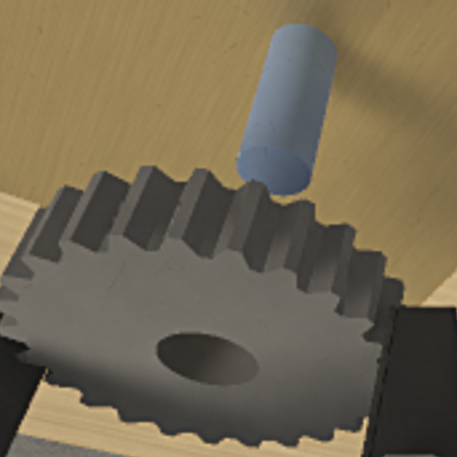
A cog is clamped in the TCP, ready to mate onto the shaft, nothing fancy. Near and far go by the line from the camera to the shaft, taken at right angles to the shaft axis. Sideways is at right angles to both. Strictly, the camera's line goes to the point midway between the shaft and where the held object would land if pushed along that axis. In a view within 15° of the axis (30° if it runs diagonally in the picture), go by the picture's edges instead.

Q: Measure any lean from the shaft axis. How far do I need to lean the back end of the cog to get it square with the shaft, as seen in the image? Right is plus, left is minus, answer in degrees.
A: 3°
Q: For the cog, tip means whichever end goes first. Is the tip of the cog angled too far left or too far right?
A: Too far right
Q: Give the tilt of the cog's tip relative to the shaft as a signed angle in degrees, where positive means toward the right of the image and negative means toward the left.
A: +3°
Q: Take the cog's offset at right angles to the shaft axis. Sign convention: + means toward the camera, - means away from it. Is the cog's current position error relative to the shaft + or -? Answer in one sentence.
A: The error is +.
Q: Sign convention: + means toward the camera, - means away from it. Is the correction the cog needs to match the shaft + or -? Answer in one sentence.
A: The correction is -.
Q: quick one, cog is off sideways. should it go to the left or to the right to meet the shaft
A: to the right
